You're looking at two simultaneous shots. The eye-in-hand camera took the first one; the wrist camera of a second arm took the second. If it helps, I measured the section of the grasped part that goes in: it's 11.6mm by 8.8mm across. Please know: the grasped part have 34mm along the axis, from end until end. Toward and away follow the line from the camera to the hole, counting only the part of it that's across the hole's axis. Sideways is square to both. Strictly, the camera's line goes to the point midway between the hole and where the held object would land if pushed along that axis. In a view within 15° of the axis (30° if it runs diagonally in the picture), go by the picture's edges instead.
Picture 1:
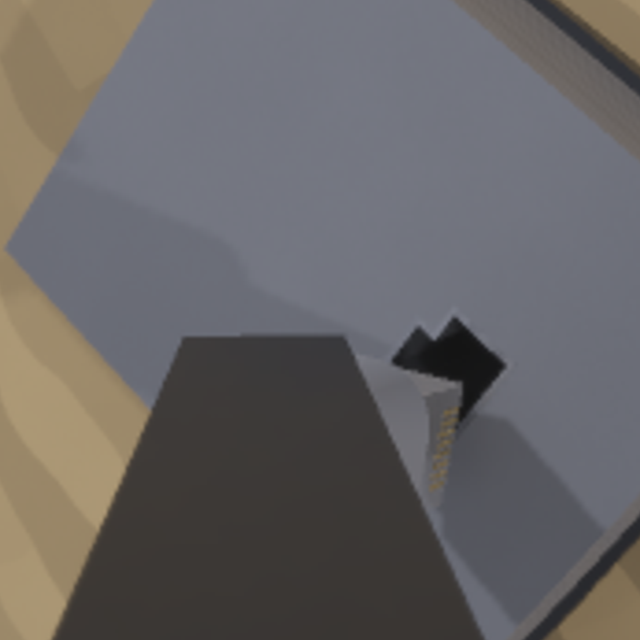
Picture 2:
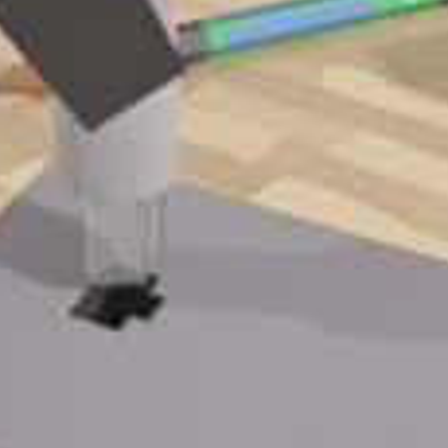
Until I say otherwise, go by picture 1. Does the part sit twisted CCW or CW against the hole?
It sits twisted 30° CCW.

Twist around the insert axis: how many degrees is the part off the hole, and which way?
30°, counterclockwise

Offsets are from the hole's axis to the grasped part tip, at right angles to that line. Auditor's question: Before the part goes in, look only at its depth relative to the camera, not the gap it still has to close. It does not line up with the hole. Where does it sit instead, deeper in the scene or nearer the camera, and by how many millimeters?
Deeper in the scene, 2.6 mm

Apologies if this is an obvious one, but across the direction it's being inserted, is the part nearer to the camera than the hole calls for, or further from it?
further

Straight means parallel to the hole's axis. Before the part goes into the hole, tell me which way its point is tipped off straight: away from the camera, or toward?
Away

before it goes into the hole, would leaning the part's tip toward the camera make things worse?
no

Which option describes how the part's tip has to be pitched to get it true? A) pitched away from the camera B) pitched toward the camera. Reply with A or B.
B

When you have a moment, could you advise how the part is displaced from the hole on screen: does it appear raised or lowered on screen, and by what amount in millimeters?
Lowered, 3.3 mm
